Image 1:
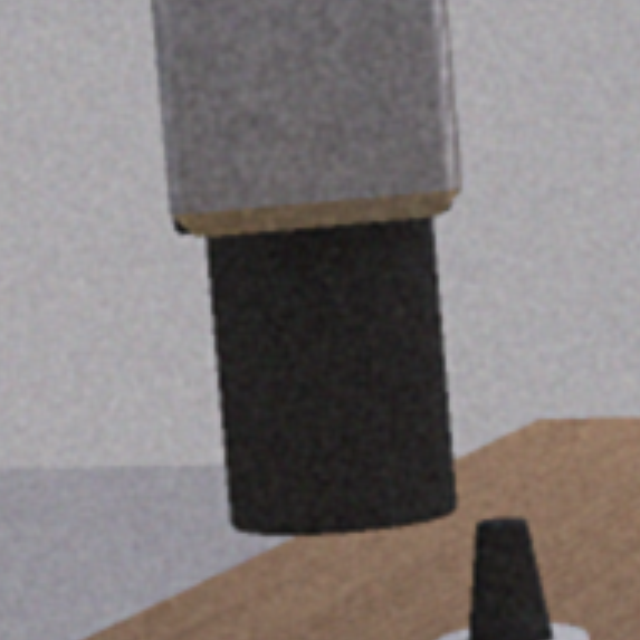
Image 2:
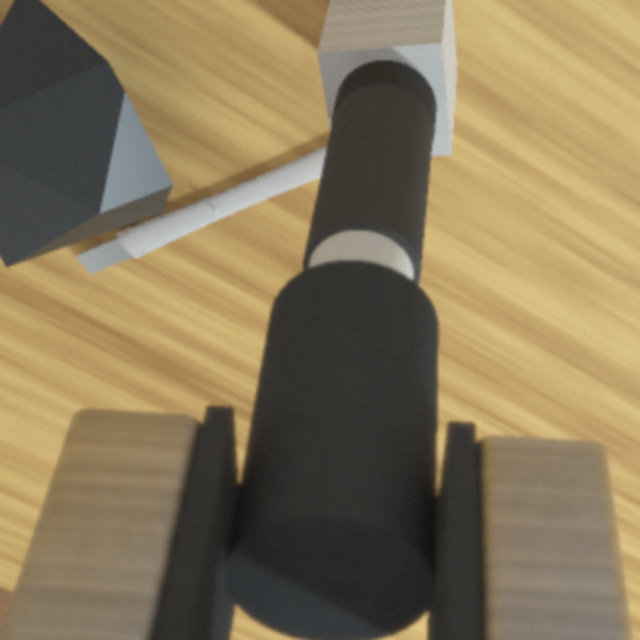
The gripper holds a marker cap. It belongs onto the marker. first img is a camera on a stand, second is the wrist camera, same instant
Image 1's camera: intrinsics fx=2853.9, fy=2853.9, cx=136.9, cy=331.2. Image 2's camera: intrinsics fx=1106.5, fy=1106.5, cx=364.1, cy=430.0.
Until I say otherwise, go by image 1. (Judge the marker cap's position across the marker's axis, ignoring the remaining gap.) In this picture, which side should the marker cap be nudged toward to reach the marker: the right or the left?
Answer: It should be nudged toward the right.
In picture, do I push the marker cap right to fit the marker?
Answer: Yes
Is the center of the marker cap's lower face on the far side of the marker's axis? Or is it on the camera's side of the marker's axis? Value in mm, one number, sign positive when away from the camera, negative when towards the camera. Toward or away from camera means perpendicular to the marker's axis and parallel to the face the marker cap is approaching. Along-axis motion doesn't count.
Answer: +0.4
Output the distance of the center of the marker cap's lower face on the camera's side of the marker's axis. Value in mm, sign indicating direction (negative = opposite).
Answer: -0.4
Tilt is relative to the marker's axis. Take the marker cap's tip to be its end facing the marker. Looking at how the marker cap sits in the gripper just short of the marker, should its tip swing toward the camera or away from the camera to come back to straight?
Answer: Its tip should swing 2° away from the camera.
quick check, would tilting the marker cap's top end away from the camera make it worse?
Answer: yes
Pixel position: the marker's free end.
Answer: [501, 522]
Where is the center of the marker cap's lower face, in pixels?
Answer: [344, 518]
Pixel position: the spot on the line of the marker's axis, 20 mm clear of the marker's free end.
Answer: [480, 262]
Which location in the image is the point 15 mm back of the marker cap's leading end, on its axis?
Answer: [327, 324]
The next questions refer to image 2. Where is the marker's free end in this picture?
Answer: [342, 400]
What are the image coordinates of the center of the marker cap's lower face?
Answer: [354, 326]
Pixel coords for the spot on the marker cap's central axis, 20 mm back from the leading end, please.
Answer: [340, 469]
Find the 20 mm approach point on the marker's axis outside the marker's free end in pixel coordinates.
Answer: [321, 540]
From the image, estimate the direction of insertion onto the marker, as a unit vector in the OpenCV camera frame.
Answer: [0.09, -0.71, 0.69]
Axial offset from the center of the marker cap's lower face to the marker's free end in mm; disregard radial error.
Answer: 1.1 mm
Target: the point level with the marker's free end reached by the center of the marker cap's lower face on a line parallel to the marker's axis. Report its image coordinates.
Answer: [355, 319]
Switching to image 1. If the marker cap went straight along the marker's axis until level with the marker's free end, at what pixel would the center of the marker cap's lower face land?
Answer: [345, 532]
